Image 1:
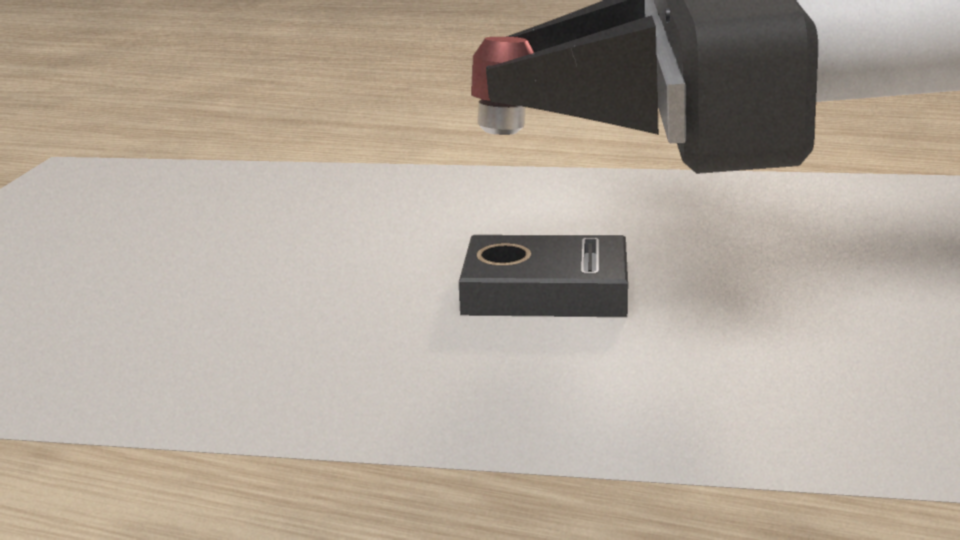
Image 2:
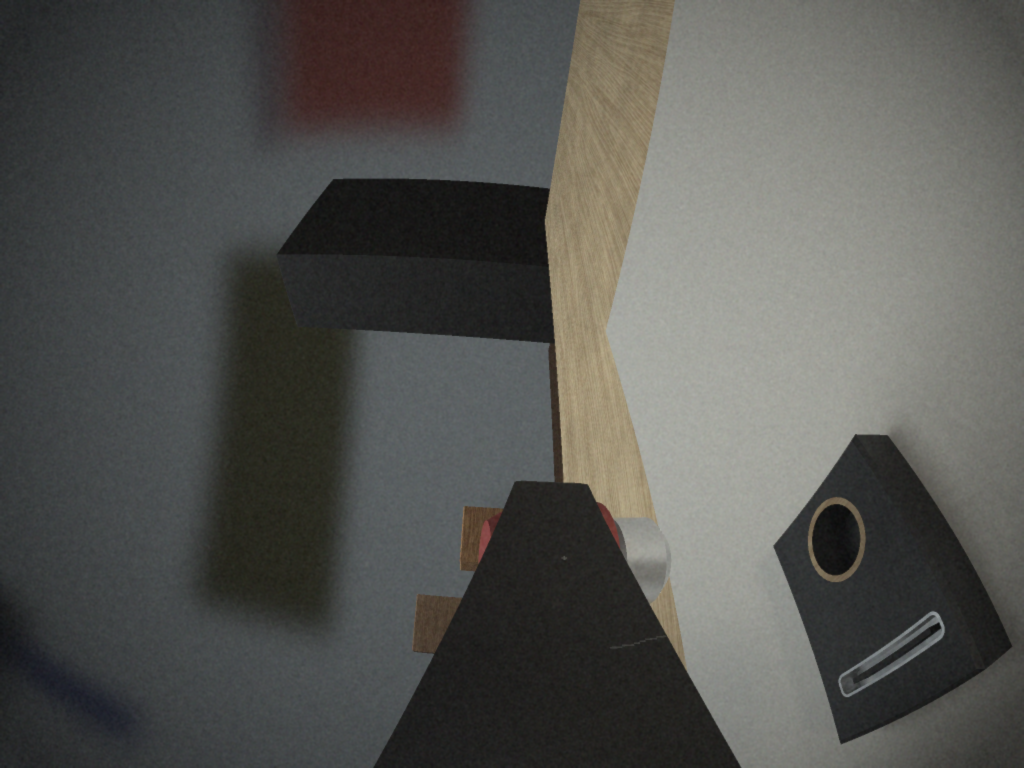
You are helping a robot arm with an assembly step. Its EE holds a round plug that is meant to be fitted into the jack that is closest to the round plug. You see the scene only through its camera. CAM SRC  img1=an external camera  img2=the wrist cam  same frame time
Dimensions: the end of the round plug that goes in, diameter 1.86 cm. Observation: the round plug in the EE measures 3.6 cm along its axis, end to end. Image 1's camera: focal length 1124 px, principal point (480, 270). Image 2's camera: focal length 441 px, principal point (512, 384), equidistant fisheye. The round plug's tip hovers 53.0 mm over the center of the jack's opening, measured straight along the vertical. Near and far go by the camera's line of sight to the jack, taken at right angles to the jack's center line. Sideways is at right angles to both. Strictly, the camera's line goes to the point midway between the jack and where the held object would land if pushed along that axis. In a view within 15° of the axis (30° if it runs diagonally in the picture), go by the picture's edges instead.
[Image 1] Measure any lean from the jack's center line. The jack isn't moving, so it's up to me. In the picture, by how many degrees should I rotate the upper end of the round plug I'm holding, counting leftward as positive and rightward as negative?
5°
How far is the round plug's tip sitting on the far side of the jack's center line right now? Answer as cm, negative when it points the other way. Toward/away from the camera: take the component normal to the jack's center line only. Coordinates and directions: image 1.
-0.1
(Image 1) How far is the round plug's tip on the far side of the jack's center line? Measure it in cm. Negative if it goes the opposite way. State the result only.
-0.1
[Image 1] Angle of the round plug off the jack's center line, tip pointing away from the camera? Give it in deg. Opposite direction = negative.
-5
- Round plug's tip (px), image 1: (500, 131)
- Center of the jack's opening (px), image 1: (503, 254)
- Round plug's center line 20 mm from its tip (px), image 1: (503, 80)
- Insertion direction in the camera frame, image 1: [0.04, 0.91, 0.41]
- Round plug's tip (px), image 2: (655, 560)
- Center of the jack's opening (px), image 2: (835, 539)
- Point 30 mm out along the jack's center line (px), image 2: (746, 551)
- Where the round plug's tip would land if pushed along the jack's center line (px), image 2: (833, 542)
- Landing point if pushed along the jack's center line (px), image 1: (504, 255)
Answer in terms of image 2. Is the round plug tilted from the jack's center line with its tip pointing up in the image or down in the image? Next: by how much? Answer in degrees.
1° up
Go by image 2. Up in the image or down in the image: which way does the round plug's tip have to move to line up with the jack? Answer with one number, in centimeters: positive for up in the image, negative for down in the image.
0.1
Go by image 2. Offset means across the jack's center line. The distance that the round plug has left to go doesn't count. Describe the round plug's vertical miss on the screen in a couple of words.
Too far down
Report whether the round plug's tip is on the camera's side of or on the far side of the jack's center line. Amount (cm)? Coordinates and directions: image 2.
0.1 cm to the far side
